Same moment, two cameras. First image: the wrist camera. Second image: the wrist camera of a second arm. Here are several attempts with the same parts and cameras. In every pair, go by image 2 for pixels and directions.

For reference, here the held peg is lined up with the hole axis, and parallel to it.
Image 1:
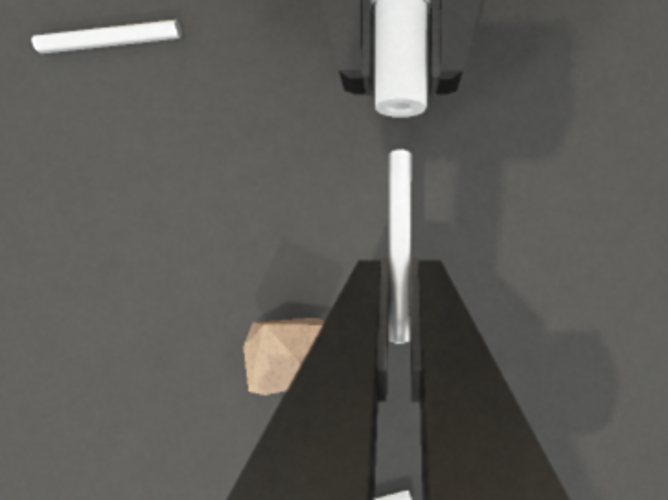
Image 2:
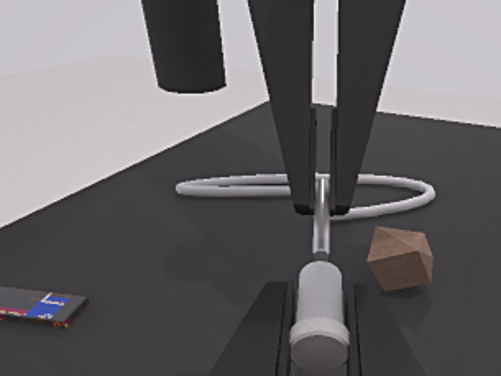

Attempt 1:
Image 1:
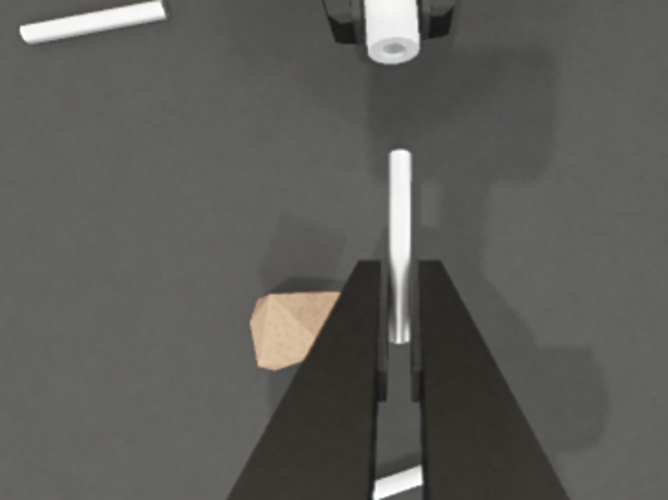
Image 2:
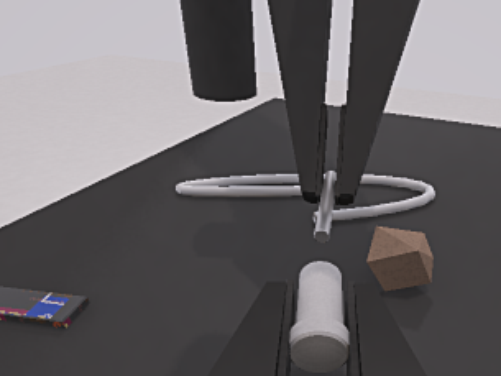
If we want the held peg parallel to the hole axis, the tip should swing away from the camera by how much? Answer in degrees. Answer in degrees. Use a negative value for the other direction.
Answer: 2
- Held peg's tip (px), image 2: (321, 236)
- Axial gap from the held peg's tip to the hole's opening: 23.5 mm
